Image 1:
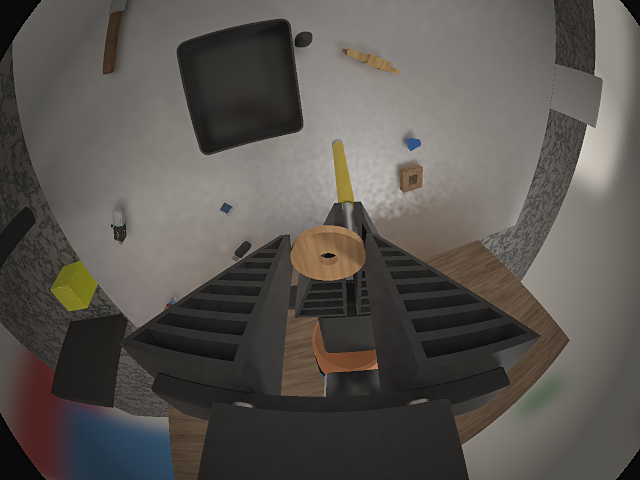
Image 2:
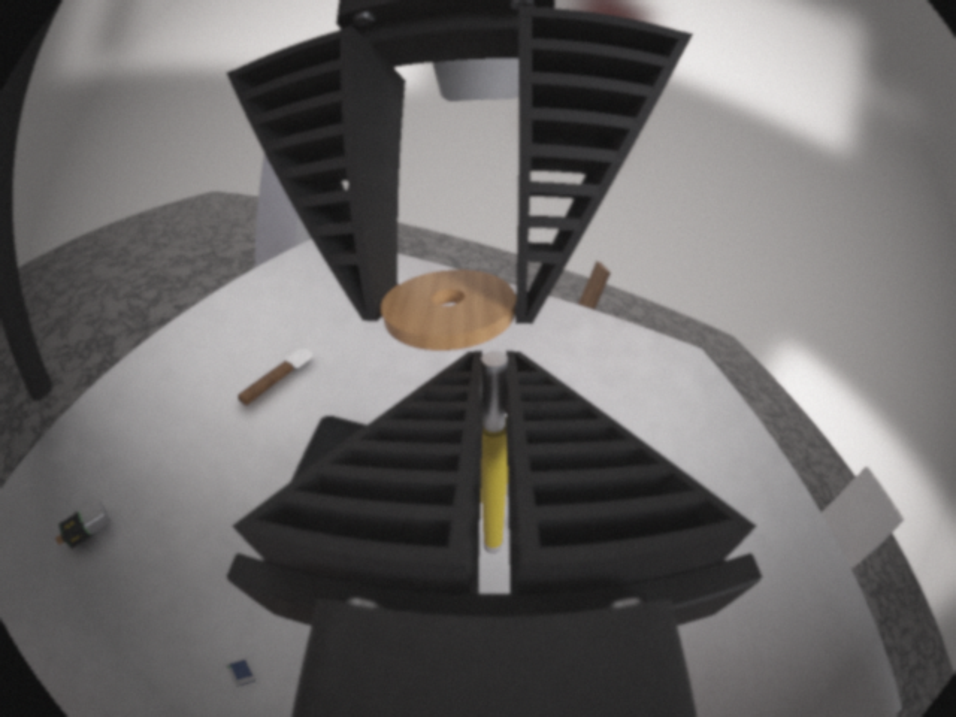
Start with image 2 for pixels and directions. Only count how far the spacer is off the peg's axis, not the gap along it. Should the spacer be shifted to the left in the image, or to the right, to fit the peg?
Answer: It should be shifted to the right.
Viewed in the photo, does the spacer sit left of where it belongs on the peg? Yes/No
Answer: Yes
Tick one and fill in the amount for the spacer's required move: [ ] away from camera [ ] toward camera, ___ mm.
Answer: Toward camera, 4.4 mm
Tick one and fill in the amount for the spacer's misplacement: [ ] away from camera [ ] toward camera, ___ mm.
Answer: Away from camera, 4.4 mm
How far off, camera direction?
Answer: 4.4 mm too far from the camera.
